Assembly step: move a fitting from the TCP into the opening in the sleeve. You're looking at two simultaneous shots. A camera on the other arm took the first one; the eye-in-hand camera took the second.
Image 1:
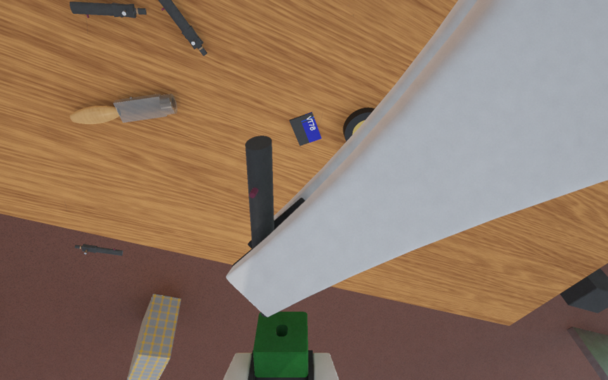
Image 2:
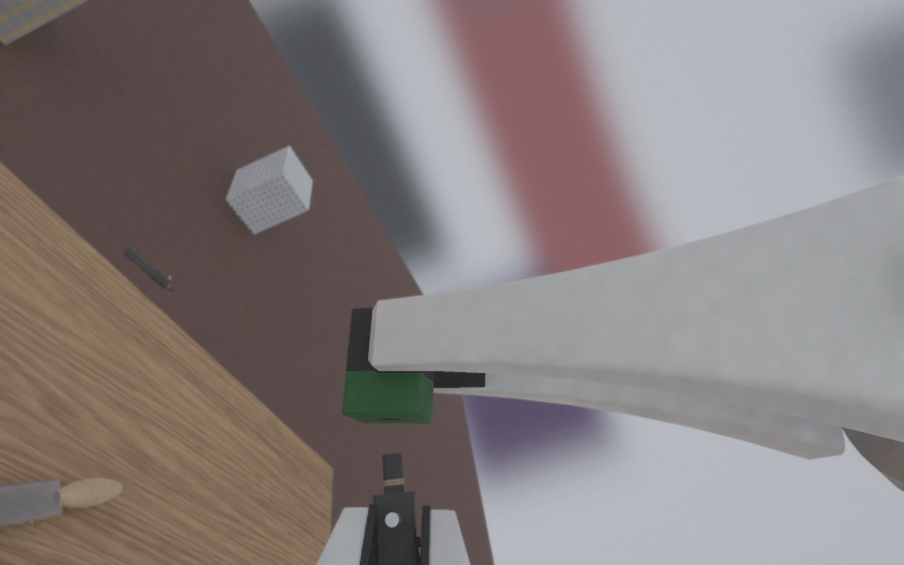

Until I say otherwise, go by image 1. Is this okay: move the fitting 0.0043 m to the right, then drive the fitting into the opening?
No. Tilt the fitting's back end 7.9° away from the viewer, pivoting on its tip. Roll it 10.6° anticlockwise, as seen from its back end. Then make that move, and guide it straight in.

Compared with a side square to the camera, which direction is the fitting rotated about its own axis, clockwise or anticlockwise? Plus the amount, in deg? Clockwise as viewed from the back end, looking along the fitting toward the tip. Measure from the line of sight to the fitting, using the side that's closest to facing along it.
17.5° clockwise
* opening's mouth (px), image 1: (281, 330)
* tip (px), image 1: (266, 311)
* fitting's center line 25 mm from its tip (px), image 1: (263, 243)
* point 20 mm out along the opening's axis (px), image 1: (280, 275)
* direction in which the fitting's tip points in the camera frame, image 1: [-0.02, 0.86, 0.51]
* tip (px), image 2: (391, 454)
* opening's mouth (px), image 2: (388, 419)
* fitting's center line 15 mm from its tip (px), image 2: (396, 526)
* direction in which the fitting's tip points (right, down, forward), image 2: [-0.10, -0.91, 0.40]
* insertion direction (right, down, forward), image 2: [0.03, -0.93, 0.36]
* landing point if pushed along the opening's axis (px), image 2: (393, 421)
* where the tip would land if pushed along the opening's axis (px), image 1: (267, 330)
